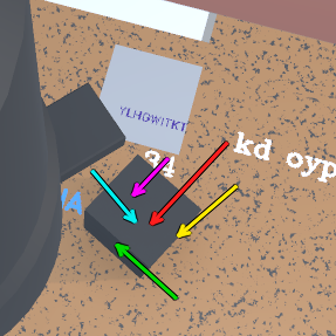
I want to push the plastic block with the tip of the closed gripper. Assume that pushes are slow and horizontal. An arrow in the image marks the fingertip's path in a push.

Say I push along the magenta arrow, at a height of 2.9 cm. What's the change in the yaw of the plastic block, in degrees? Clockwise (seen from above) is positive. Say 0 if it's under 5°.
-18
